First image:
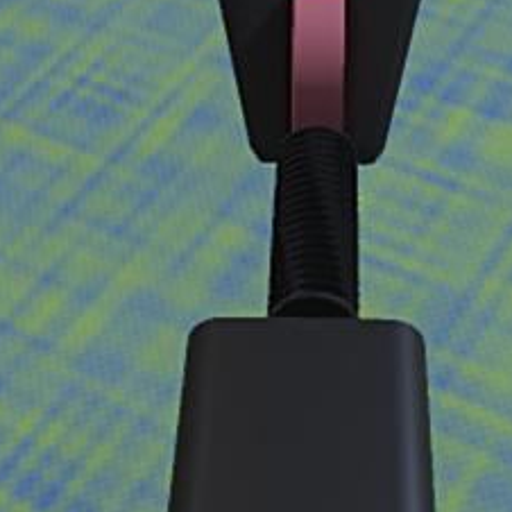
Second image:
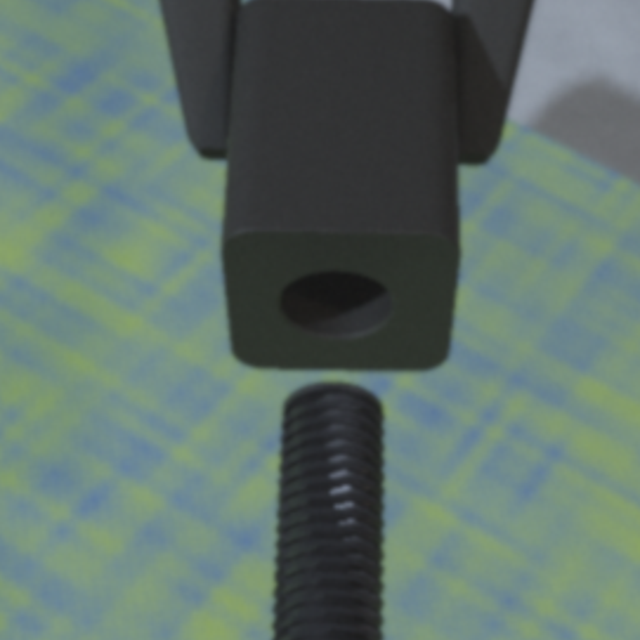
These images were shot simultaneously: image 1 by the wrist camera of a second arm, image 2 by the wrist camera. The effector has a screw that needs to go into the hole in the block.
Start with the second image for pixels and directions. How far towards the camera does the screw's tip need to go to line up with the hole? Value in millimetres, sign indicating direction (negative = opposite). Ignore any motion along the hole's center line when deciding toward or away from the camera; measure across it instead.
+0.4
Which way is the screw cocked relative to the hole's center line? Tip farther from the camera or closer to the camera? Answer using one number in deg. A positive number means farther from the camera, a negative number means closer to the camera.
0
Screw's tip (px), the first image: (313, 329)
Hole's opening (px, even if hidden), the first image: (310, 405)
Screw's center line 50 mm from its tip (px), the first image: (319, 64)
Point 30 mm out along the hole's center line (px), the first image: (314, 214)
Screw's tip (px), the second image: (333, 406)
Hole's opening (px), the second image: (336, 306)
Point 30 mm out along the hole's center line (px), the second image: (329, 583)
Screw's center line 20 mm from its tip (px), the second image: (328, 599)
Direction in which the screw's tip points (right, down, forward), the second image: [0.00, -0.85, 0.52]
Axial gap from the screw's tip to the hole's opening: 11.4 mm
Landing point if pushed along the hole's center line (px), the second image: (335, 308)
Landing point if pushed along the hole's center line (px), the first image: (311, 408)
